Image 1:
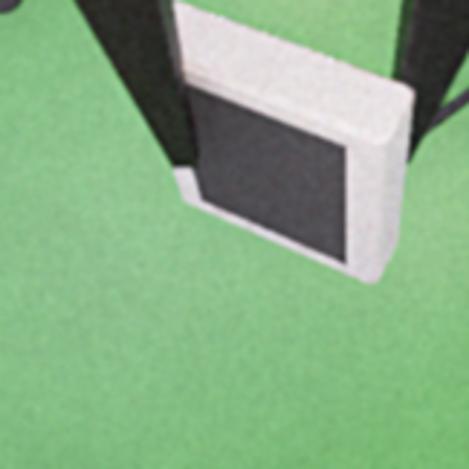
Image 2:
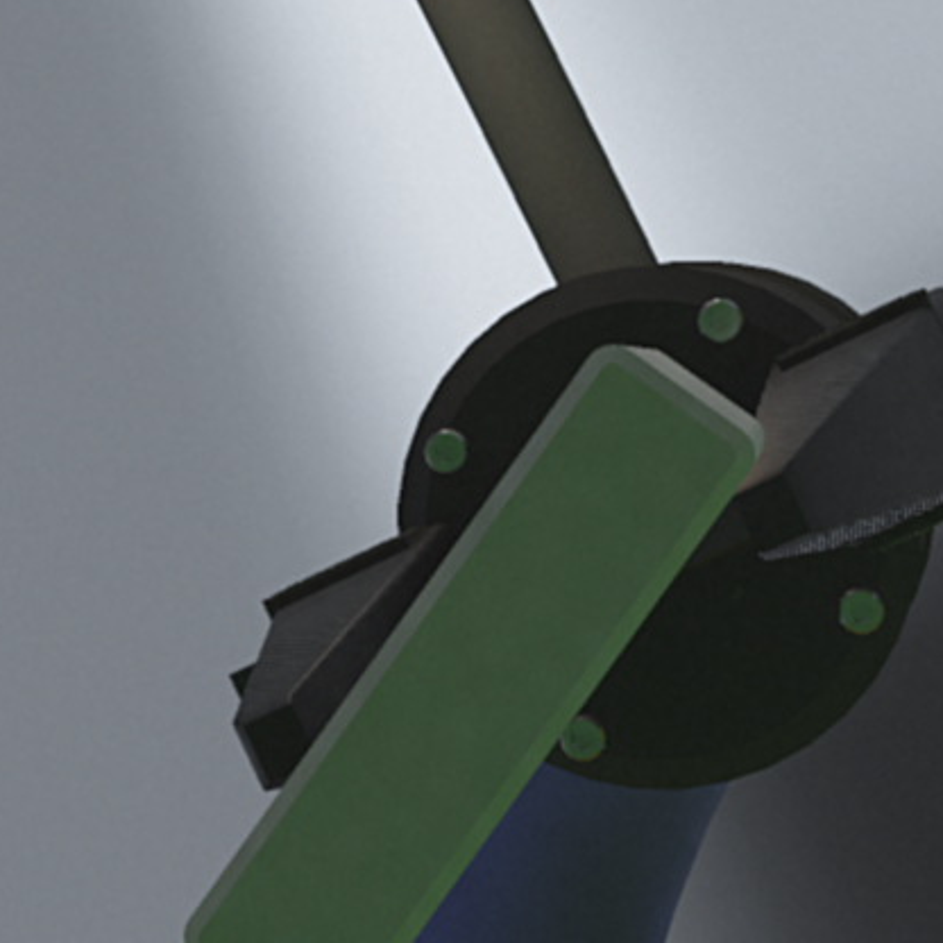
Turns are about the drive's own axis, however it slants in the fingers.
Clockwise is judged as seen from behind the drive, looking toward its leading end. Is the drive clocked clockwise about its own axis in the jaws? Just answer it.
yes
